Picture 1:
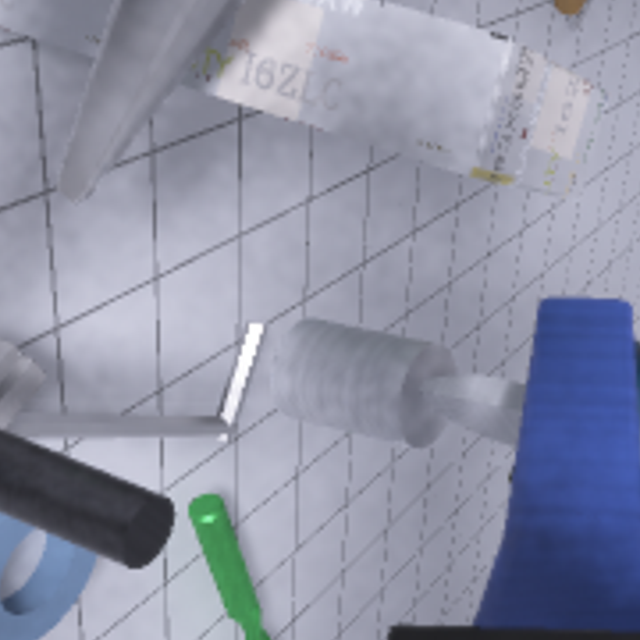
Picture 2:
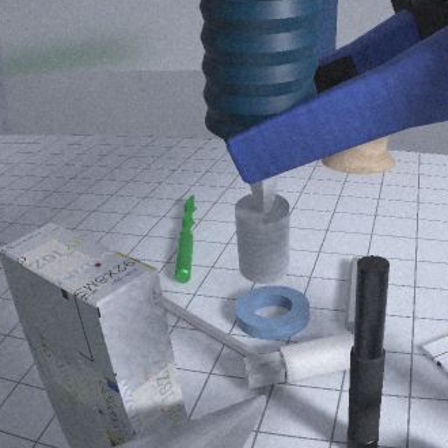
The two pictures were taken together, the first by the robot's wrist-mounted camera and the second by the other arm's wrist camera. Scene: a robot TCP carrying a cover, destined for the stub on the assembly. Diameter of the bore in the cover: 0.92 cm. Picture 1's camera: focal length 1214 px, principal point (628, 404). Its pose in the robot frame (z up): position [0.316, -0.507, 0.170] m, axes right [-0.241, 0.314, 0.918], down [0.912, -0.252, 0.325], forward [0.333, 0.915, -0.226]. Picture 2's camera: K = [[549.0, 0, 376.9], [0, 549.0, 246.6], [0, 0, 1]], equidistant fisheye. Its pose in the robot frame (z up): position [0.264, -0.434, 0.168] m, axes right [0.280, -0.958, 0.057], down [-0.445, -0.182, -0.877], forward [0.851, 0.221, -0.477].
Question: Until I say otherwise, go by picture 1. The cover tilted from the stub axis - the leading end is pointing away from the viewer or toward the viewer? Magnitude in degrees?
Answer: away, 9°
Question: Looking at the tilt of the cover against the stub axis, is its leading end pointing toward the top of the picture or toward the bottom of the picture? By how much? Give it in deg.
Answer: down, 6°
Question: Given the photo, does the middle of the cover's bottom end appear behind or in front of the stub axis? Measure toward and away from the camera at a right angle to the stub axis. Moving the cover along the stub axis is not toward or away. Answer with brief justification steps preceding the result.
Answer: Picture 1: leading end at (303, 368), stub at (149, 532)
Picture 2: leading end at (264, 267), stub at (373, 263)
Let g be the gap along the axis, d the offset away from picture 1's camera, and s the offset downward in picture 1
s ≈ -25.1 mm
In picture 1 it looks 7.6 mm out along the axis: 0.86 g + 0.51 d + 0.05 s = 7.6
In picture 2 it looks -28.3 mm across the axis (right is positive): -0.72 d + 0.69 s = -28.3
Solving: g = 1.3 mm, d = 15.3 mm
Answer: behind
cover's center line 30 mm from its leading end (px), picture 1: (507, 413)
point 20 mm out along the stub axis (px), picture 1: (299, 595)
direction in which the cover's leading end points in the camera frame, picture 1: [-0.91, -0.19, 0.36]
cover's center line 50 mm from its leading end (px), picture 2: (259, 87)
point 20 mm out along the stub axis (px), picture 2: (377, 195)
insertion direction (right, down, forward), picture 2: [-0.06, 0.88, 0.48]
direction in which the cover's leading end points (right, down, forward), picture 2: [-0.10, 0.77, 0.63]
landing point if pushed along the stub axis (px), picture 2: (264, 271)
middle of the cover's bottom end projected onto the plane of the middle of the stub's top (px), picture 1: (294, 365)
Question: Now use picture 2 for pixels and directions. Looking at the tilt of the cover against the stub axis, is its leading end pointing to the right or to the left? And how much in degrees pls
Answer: left, 1°
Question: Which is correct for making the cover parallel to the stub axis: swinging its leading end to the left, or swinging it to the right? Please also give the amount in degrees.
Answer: right, 1°
